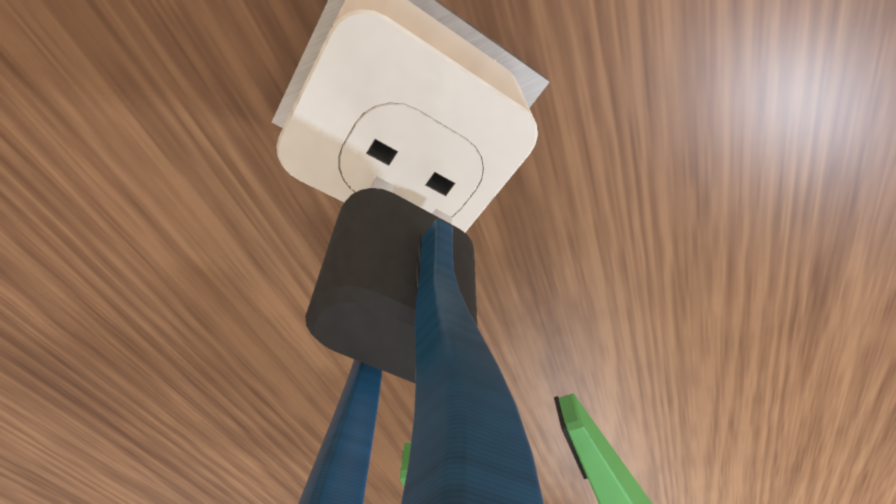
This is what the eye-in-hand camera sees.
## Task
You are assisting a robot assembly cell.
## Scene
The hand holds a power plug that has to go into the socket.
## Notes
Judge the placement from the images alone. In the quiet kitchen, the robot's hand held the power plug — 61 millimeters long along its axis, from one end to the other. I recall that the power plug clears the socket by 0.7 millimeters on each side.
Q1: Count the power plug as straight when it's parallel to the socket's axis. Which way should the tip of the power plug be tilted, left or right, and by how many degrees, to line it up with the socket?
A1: Left, 4 degrees

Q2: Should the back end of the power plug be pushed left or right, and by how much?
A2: Right, 4°

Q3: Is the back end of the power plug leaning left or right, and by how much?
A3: Left, 4°

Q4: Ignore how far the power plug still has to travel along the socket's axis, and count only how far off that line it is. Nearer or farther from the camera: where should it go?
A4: nearer
